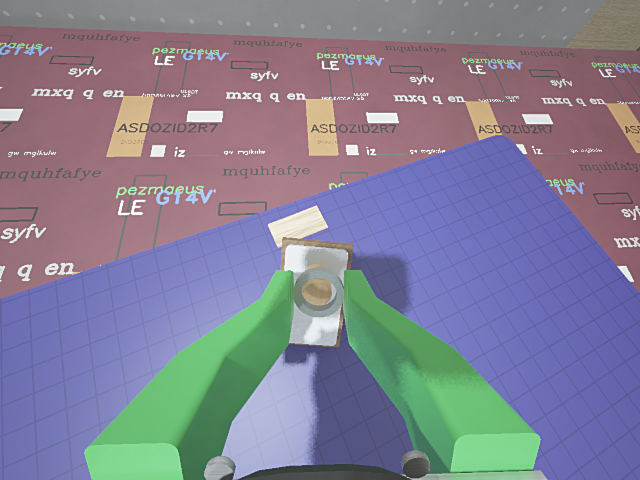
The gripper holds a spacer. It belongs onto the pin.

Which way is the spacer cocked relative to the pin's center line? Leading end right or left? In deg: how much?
1° right
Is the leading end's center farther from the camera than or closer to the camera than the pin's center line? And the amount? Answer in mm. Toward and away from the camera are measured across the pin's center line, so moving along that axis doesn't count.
7.8 mm closer
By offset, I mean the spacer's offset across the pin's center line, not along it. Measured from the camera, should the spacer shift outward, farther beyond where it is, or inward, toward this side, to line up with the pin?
Outward
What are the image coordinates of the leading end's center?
(319, 289)
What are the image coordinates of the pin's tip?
(316, 294)
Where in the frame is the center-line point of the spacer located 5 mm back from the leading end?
(318, 294)
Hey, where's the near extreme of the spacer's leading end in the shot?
(319, 266)
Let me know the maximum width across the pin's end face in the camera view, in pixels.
26
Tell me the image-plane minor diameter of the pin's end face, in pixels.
23
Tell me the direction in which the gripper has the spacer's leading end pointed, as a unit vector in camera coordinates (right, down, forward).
[0.00, -0.25, 0.97]
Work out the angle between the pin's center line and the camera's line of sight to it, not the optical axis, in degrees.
30
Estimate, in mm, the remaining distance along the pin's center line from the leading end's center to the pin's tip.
8.1 mm
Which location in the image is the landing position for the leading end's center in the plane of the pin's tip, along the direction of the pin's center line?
(319, 282)
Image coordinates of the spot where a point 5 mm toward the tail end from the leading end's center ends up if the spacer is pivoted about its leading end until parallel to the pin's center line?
(318, 294)
